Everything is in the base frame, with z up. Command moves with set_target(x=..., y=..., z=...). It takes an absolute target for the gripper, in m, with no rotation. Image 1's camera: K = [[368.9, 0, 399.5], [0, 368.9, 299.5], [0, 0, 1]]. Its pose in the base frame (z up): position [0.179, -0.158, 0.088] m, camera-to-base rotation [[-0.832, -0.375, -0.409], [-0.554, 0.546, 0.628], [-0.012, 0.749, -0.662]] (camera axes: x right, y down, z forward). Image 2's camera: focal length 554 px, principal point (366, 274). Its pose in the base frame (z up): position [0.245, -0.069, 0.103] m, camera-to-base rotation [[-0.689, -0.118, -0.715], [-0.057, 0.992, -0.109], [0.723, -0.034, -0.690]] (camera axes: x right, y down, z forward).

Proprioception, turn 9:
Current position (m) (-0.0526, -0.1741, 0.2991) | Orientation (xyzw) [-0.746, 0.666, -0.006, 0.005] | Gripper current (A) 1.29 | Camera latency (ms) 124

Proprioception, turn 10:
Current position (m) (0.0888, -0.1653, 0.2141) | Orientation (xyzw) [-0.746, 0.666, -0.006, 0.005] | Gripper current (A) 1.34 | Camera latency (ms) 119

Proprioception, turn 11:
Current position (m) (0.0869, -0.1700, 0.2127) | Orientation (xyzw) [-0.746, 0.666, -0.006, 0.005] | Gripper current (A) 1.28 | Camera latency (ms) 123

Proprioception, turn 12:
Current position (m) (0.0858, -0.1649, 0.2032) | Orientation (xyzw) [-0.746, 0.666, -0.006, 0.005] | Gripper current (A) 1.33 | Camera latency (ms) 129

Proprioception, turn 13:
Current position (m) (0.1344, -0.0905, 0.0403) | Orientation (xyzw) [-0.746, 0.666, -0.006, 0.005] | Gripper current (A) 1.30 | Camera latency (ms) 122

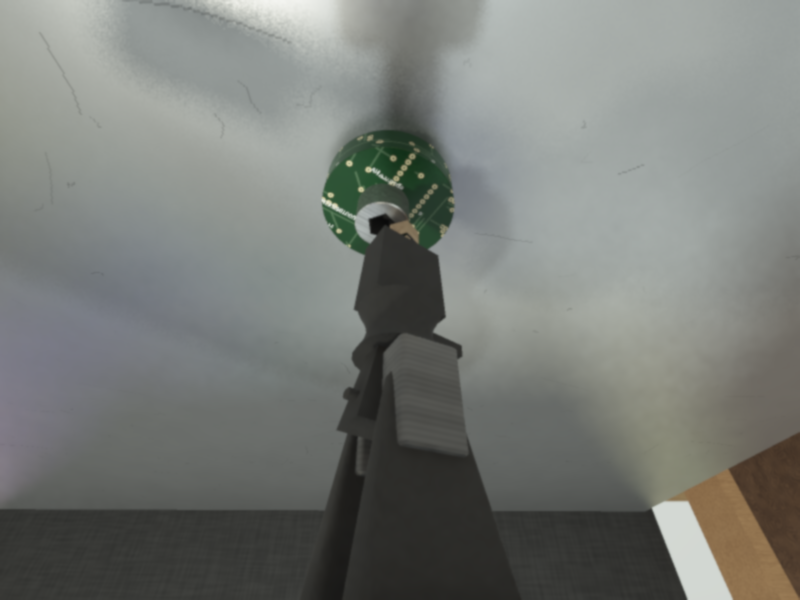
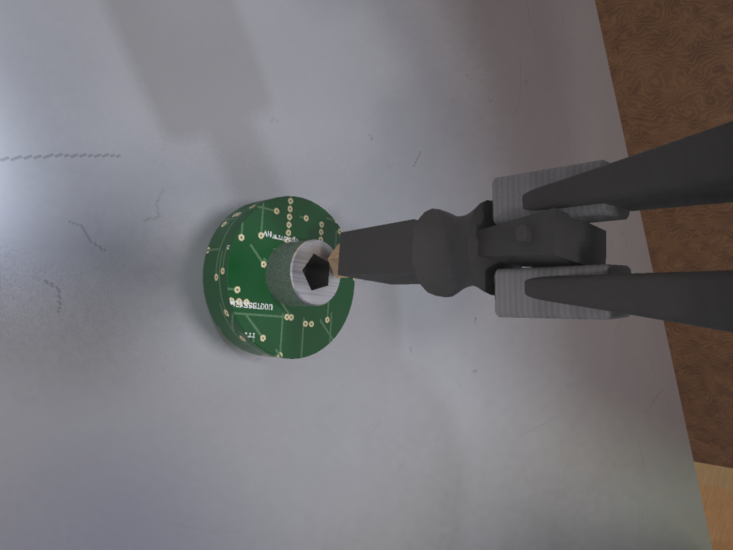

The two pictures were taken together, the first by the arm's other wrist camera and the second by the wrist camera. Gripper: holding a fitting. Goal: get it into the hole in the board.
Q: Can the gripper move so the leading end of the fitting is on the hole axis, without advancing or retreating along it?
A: set_target(x=0.1407, y=-0.0866, z=0.0403)
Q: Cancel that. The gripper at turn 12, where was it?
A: (0.0858, -0.1649, 0.2032)
